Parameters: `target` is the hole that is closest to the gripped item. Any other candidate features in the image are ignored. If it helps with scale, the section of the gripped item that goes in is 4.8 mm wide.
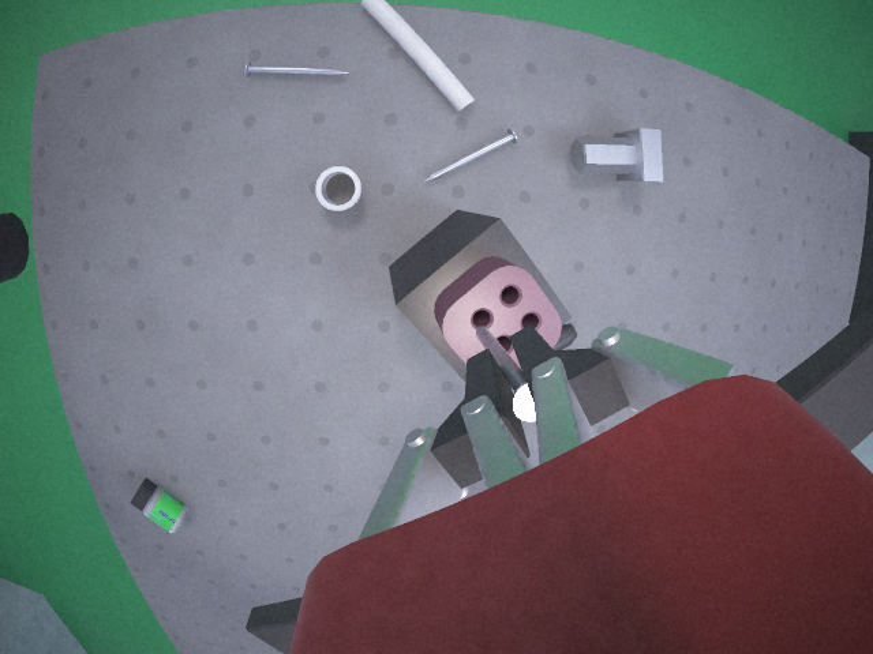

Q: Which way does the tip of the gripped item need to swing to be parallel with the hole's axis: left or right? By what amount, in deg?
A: left, 1.2°
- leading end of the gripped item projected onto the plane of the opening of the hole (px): (477, 326)
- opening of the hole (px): (482, 319)
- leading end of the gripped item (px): (478, 327)
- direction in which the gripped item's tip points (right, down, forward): [-0.12, -0.27, 0.96]
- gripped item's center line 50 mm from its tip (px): (518, 380)
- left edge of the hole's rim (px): (473, 319)
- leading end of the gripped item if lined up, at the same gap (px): (483, 320)
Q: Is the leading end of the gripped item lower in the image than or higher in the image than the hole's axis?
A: lower
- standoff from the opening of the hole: 1.1 mm
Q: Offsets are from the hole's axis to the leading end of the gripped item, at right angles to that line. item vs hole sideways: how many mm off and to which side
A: 1.7 mm, left
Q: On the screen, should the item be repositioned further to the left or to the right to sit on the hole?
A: It should be repositioned further to the right.
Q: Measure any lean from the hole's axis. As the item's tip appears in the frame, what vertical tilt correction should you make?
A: Tip tilted up
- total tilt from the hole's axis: 2.2°
